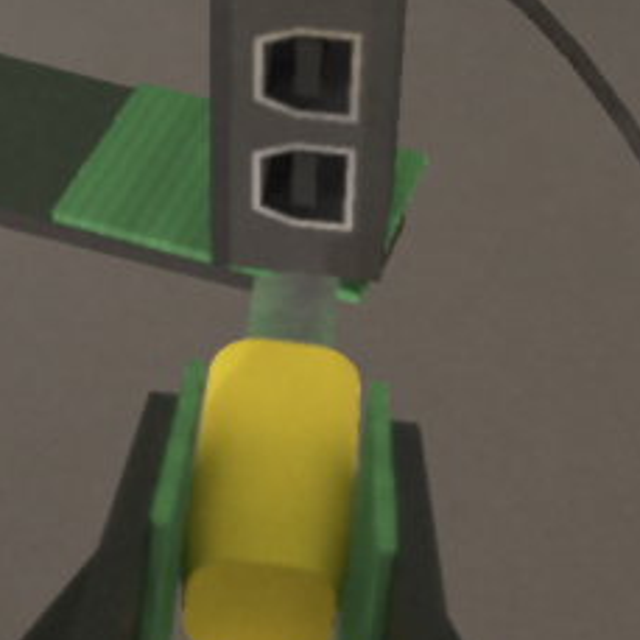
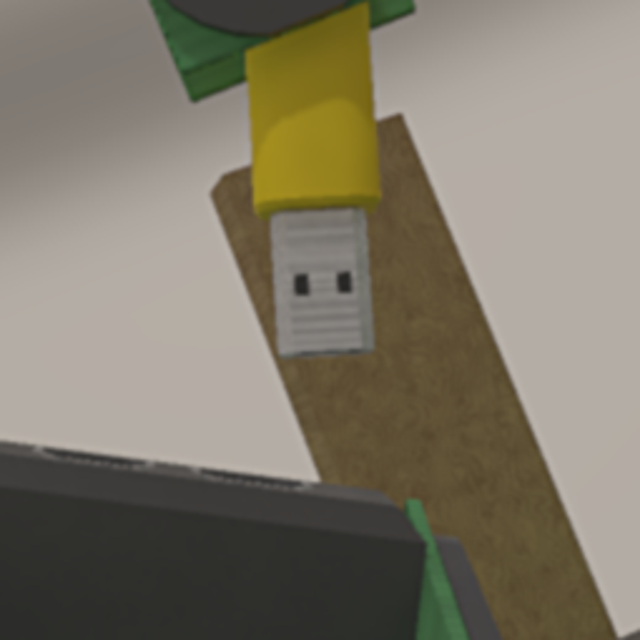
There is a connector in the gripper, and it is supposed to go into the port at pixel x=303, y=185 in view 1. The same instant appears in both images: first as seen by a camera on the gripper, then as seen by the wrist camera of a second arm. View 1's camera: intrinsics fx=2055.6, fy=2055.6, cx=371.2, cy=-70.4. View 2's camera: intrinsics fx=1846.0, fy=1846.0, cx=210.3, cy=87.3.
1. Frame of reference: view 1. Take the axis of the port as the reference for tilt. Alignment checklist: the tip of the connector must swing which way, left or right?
right

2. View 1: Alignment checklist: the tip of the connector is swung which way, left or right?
left

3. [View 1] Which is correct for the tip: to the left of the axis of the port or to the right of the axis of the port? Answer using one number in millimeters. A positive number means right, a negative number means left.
1

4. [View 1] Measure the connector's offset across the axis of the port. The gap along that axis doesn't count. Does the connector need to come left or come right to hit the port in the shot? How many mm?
Left, 1 mm

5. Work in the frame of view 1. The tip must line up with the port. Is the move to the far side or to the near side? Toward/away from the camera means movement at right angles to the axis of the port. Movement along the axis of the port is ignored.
Near side

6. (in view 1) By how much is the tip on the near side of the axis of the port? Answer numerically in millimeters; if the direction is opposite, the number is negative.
-5

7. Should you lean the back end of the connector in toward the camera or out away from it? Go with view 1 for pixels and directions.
away

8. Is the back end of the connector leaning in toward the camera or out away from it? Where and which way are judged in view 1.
toward

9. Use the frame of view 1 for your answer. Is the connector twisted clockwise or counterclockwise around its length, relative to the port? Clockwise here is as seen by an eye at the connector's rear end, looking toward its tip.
Clockwise

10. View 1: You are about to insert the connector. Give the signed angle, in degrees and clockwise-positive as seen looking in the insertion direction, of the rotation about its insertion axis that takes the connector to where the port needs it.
-4.0°
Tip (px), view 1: [292, 308]
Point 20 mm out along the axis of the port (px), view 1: [272, 344]
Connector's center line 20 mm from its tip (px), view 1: [276, 452]
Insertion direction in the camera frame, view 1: [0.10, -0.57, 0.82]
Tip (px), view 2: [326, 355]
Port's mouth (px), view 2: [252, 479]
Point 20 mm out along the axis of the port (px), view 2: [283, 238]
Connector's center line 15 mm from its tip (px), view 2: [315, 177]
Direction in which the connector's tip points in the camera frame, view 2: [0.05, 0.98, -0.18]
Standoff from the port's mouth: 11 mm
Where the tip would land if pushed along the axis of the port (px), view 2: [310, 486]
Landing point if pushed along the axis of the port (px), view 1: [307, 224]
